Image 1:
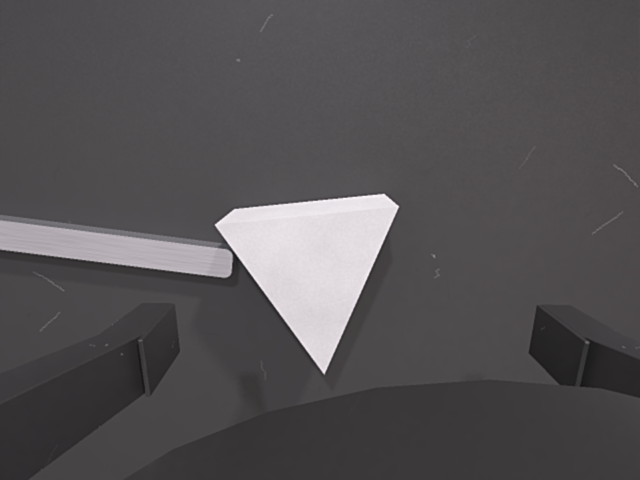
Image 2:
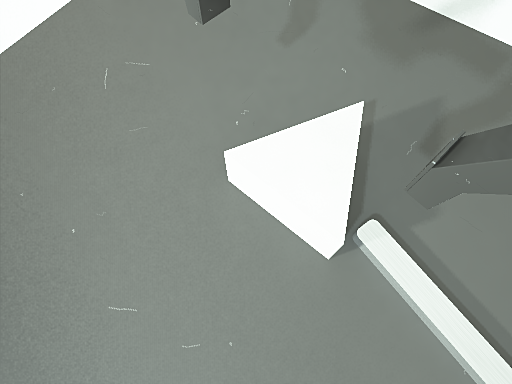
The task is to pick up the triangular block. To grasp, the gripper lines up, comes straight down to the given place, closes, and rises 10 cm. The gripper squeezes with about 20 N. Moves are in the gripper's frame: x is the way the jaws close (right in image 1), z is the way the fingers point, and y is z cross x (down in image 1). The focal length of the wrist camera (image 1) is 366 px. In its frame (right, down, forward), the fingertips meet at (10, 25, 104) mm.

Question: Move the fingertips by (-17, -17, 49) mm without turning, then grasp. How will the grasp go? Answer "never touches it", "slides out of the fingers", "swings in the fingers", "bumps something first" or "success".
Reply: success

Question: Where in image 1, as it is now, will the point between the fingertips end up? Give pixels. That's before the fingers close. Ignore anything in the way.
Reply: (303, 229)

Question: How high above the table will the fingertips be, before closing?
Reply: 20 mm
